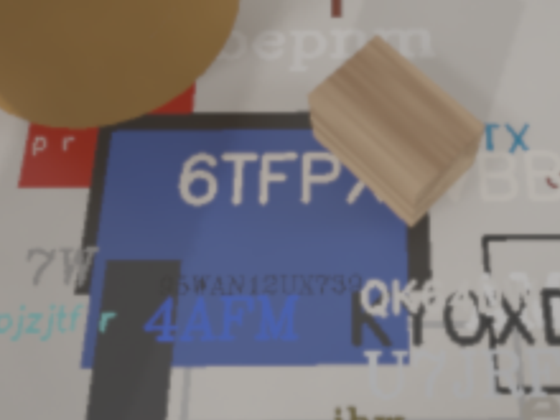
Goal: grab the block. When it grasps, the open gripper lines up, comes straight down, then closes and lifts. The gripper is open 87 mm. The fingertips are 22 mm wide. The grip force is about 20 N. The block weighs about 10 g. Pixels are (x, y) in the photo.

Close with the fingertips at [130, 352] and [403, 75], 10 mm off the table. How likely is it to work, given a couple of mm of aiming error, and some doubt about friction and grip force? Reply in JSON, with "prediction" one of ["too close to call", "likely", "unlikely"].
{"prediction": "too close to call"}
